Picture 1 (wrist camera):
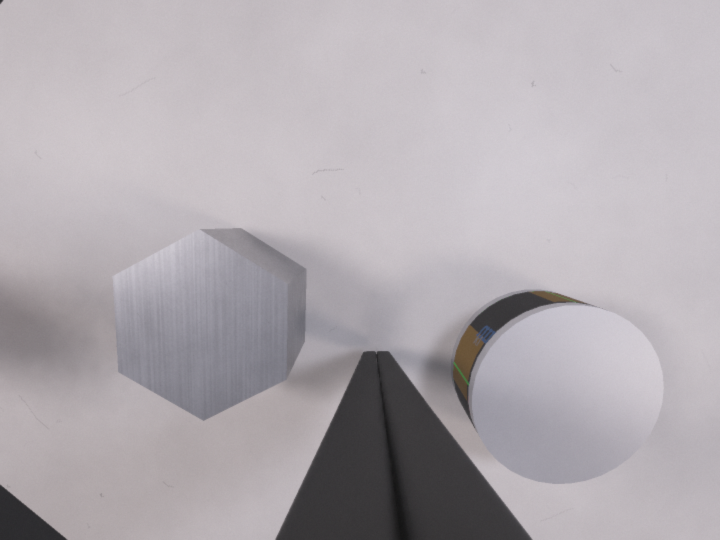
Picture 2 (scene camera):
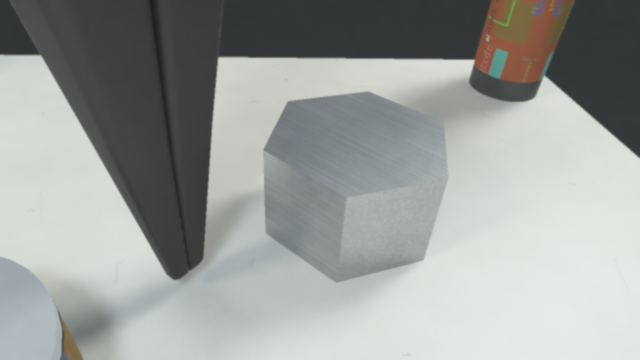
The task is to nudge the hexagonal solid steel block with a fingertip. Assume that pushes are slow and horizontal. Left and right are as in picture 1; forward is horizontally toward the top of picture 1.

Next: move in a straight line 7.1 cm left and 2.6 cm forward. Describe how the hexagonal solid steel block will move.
It slides along with almost no turn.

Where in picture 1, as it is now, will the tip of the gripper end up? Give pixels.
(239, 306)

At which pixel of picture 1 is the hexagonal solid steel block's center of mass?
(224, 314)

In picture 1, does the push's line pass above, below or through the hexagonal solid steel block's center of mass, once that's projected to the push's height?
Through it

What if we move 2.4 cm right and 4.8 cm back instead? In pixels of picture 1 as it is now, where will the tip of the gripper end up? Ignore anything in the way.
(419, 438)
